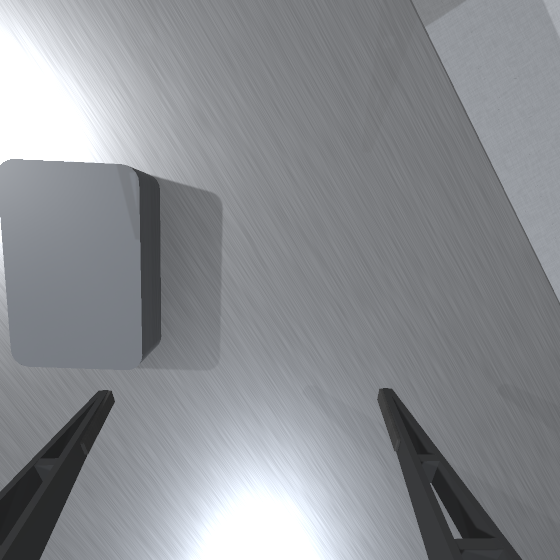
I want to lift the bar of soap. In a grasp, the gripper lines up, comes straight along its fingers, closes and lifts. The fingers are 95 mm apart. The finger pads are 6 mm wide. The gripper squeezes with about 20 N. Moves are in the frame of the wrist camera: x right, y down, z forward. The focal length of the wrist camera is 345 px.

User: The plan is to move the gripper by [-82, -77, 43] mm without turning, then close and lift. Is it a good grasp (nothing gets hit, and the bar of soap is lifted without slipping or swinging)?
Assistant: Yes.

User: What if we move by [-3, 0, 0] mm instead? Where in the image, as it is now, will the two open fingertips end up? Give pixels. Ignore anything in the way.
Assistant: [106, 395] and [370, 393]

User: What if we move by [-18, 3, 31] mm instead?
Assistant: [106, 379] and [317, 377]
